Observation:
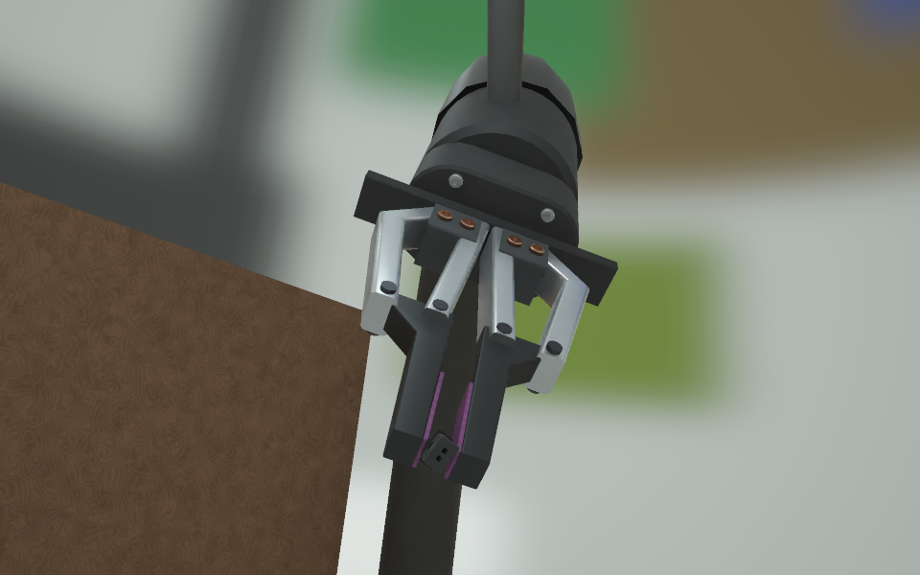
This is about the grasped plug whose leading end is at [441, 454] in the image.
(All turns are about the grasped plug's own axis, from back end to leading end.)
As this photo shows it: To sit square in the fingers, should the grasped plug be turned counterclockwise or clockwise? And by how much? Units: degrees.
counterclockwise, 19°

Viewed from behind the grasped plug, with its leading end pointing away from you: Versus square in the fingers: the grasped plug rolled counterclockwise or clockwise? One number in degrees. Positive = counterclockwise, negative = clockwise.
+19
